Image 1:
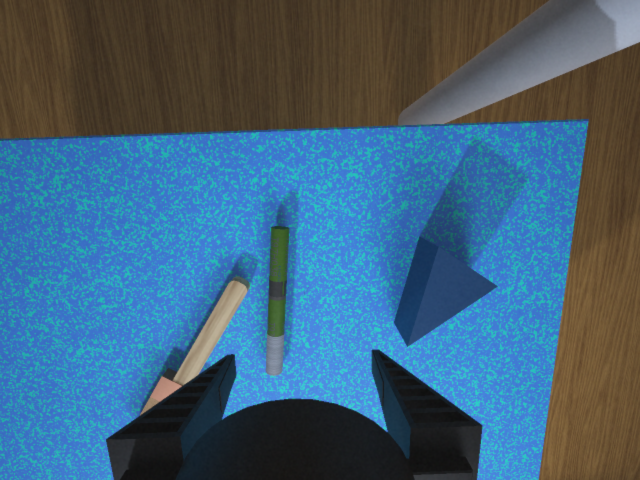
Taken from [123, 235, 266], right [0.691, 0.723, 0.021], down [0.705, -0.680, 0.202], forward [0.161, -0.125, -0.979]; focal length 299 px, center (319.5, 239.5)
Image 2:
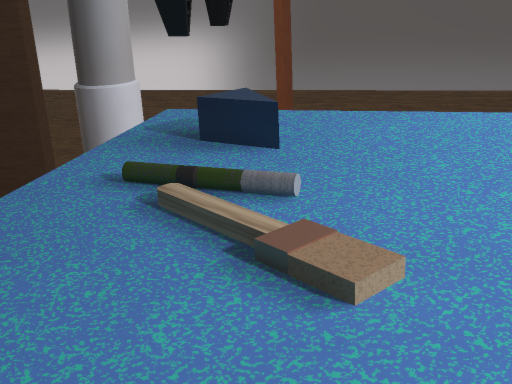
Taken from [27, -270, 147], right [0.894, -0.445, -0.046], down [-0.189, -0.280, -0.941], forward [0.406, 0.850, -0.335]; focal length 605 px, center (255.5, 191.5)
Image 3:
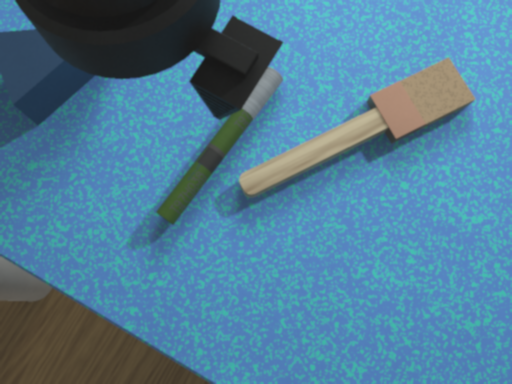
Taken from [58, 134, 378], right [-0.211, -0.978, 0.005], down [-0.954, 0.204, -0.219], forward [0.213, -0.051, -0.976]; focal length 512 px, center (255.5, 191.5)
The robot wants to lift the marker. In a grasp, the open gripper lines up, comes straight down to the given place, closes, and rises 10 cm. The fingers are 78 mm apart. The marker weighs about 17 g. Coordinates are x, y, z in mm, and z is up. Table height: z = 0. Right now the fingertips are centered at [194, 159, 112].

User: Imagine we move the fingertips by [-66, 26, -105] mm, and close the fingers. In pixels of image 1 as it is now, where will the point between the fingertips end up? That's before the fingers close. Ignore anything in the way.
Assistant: [276, 223]

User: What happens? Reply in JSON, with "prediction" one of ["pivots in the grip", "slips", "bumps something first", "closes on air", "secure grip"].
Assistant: {"prediction": "secure grip"}

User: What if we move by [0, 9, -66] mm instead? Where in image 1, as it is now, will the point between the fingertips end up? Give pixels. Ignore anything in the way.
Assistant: [314, 305]

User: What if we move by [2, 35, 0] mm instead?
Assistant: [351, 325]

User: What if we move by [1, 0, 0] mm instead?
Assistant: [304, 363]

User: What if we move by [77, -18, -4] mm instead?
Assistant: [367, 453]
